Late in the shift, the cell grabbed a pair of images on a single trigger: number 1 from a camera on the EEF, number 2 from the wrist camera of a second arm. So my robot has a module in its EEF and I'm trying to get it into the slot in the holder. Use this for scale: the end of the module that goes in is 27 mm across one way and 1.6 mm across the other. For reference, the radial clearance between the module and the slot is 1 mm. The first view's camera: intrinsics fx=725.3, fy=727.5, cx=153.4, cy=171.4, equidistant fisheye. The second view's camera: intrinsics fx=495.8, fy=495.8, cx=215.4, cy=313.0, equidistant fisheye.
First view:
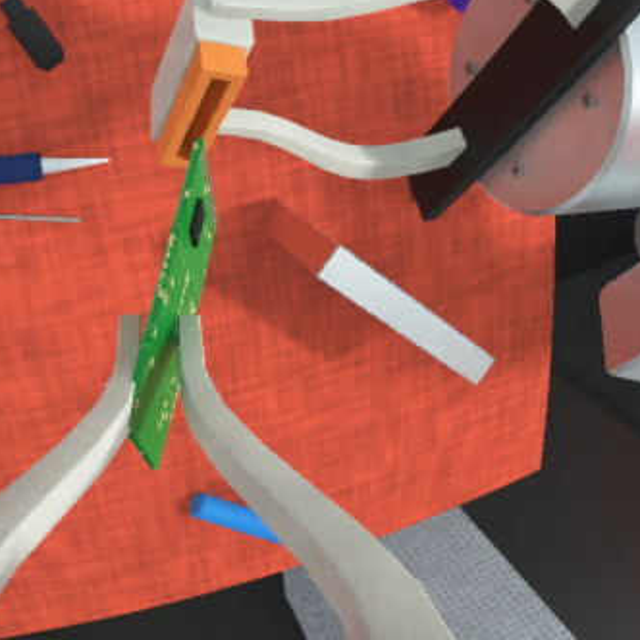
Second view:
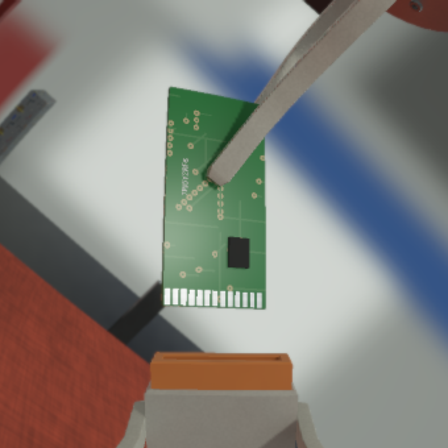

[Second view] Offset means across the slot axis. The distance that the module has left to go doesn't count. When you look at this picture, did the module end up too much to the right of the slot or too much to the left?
left

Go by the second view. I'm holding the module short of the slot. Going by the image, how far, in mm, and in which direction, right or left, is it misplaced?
1.6 mm, left

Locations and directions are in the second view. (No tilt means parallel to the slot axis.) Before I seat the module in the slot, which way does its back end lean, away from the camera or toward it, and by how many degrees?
Away from the camera, by 14 degrees.

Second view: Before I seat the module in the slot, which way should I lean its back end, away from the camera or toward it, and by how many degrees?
Toward the camera, by 14 degrees.

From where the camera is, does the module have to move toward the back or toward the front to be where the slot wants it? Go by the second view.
back
